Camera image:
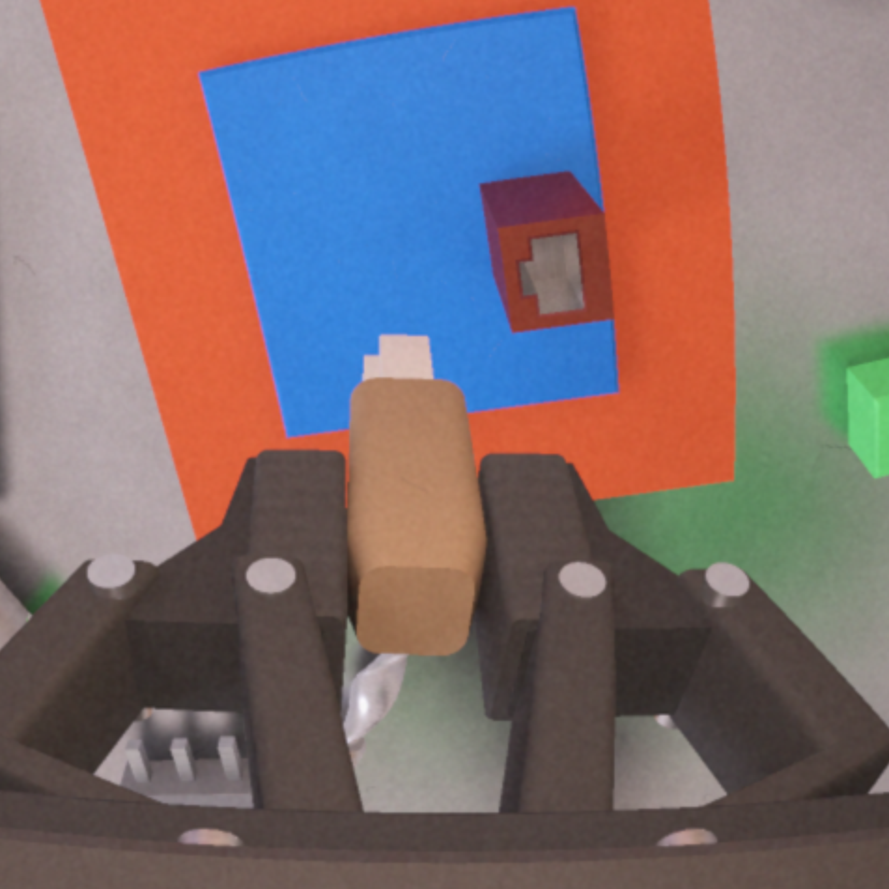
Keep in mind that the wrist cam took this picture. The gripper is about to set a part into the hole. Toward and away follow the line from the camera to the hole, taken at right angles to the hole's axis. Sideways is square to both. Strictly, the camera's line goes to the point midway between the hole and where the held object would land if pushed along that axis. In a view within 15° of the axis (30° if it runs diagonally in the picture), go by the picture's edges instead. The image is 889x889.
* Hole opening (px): (557,274)
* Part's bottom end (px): (402,371)
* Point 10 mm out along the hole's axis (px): (569,297)
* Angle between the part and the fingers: 5 degrees
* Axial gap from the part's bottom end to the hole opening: 12 mm
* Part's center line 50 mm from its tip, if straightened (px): (408,580)
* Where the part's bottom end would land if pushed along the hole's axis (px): (400,339)
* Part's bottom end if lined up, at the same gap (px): (571,302)
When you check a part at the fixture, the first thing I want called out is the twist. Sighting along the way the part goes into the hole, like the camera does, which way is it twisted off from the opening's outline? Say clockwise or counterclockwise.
clockwise
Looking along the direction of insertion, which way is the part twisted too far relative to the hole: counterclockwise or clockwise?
clockwise
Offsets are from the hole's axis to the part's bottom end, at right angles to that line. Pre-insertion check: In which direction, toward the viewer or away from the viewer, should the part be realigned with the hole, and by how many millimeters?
Toward the viewer, 4 mm
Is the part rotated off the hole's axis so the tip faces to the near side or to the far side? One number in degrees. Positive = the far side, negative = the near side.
-5
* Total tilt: 5 degrees
